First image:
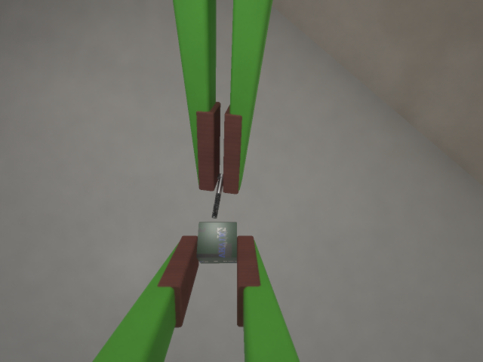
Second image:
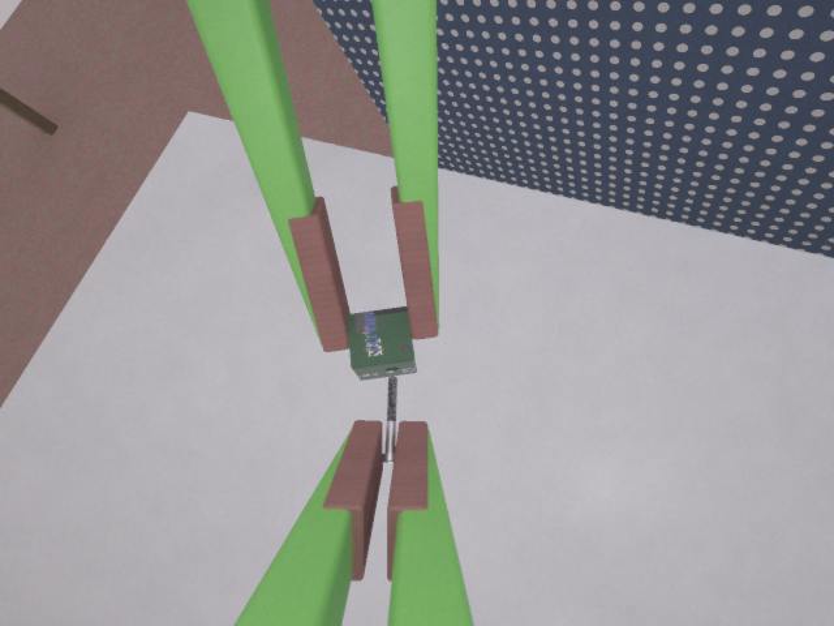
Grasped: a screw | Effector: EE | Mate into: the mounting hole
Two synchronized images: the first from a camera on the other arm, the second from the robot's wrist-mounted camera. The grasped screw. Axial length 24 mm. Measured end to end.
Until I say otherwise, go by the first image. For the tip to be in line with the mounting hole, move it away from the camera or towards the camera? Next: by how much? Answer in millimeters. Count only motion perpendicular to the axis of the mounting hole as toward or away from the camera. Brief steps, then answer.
The first image: tip at [214, 217], mounting hole at [214, 226]
The second image: tip at [393, 377], mounting hole at [392, 369]
Let g be the gap along the axis, d the offset away from the first image's camera, and s the offset to the right in the first image
s ≈ -0.4 mm
In the first image it looks 4.1 mm out along the axis: 0.96 g - 0.29 d = 4.1
In the second image it looks 2.6 mm out along the axis: 0.97 g + 0.25 d + 0.04 s = 2.6
Solving: g = 3.4 mm, d = -2.8 mm
Answer: Away, 2.8 mm
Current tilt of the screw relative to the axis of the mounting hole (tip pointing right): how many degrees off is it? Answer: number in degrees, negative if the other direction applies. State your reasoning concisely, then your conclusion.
Tip at [214, 217]
20 mm back along its center line: [220, 181]
If it were straight, that would be at [215, 182]
The difference has a component of 5.1 px right
At about 1.86 px/mm, that's 5.1 / 1.86 = 2.7 mm
Its rear end leans asin(2.7 / 20) = 8° that way, so its tip points left
Answer: -8
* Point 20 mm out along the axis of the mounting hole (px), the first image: [216, 190]
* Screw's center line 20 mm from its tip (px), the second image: [390, 447]
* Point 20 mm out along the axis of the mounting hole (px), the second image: [399, 435]
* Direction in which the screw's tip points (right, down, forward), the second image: [0.02, -0.91, 0.42]
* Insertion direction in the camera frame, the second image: [-0.13, -0.92, 0.36]
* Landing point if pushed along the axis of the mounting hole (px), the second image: [391, 366]
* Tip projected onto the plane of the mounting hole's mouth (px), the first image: [213, 224]
